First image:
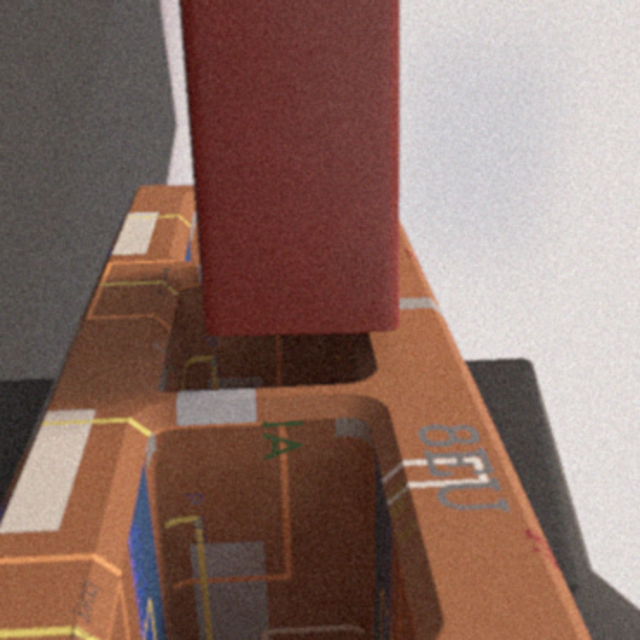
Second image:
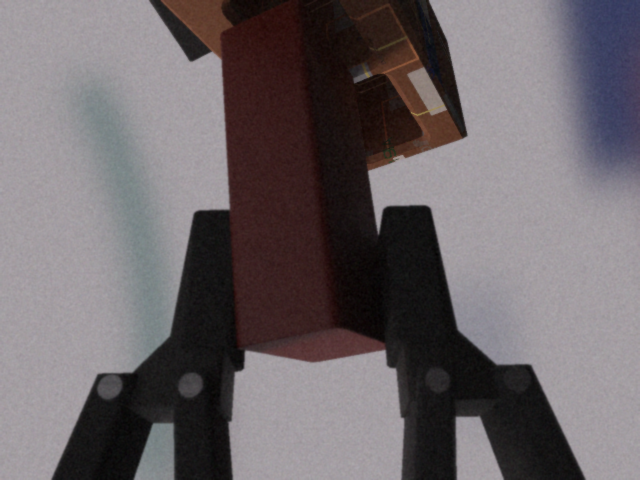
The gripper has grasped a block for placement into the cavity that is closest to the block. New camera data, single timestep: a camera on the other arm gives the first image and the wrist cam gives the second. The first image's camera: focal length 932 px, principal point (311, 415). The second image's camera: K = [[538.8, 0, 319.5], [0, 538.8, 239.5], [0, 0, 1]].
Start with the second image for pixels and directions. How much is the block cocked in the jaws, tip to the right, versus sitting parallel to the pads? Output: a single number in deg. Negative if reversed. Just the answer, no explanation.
-5
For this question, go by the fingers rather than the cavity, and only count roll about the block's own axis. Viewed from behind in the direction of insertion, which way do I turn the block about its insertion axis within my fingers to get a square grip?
Clockwise
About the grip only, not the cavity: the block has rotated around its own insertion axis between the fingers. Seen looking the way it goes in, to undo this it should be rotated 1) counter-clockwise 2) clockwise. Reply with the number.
2
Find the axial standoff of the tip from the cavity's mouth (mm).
2.2 mm
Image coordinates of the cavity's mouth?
(305, 36)
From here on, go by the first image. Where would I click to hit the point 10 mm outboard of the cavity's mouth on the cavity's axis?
(254, 244)
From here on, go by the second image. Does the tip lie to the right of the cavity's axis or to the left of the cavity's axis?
left
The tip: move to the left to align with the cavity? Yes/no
no
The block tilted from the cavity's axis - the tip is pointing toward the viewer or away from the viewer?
toward
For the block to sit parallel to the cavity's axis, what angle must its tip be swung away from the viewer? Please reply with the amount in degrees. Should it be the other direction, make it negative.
5
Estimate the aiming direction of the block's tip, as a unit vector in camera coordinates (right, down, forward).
[-0.11, -0.93, 0.35]
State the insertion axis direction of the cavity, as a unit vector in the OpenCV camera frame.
[-0.06, -0.90, 0.44]
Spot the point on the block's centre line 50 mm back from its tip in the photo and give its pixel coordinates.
(310, 227)
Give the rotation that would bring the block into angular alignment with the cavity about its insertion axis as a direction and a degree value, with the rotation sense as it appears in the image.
anticlockwise 4 deg
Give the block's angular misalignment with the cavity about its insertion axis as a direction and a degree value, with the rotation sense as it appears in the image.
clockwise 4 deg
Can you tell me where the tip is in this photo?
(291, 58)
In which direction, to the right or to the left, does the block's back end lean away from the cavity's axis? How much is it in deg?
right, 3°
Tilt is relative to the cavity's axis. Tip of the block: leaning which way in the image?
Left
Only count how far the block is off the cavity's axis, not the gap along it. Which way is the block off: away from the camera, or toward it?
away
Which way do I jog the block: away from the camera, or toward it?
toward
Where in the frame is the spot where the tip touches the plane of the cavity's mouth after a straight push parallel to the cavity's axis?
(291, 52)
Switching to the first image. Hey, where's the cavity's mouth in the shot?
(258, 316)
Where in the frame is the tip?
(304, 292)
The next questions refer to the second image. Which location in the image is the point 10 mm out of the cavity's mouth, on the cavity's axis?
(307, 65)
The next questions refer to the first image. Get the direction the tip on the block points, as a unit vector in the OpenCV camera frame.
[0.03, 0.92, 0.39]
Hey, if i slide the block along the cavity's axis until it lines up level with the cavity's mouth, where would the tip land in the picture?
(304, 307)
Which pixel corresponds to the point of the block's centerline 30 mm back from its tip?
(295, 53)
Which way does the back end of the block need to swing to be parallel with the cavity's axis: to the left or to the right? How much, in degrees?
0°
